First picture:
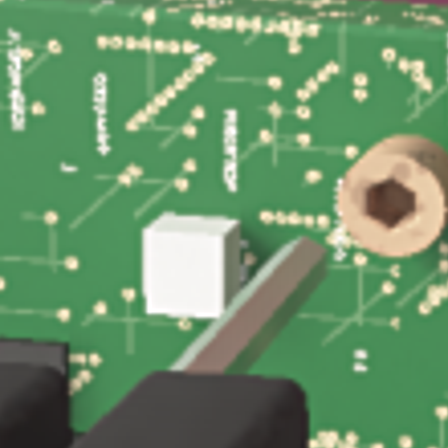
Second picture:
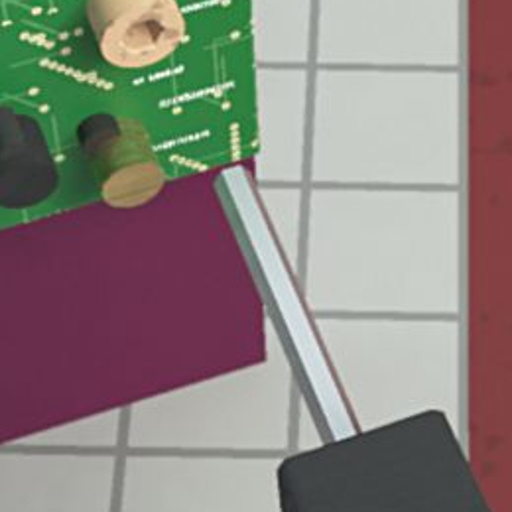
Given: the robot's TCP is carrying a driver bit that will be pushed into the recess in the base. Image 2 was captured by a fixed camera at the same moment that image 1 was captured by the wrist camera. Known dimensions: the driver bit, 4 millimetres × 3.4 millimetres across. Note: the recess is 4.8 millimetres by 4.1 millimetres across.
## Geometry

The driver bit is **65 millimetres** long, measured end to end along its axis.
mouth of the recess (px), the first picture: (391,205)
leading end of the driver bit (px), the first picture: (306,259)
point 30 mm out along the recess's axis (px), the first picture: (268,335)
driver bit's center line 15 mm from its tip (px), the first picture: (241,333)
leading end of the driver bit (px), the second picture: (231,176)
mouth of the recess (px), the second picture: (143,36)
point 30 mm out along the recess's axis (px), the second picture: (233,249)
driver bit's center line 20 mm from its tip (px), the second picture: (298,333)
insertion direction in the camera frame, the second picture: [-0.36, -0.73, 0.59]
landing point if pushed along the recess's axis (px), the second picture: (167,28)
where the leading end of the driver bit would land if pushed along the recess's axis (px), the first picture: (389,175)
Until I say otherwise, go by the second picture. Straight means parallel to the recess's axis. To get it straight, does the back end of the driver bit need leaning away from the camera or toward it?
Toward the camera
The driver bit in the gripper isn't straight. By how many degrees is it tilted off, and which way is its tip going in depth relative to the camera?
2°, tip toward the camera
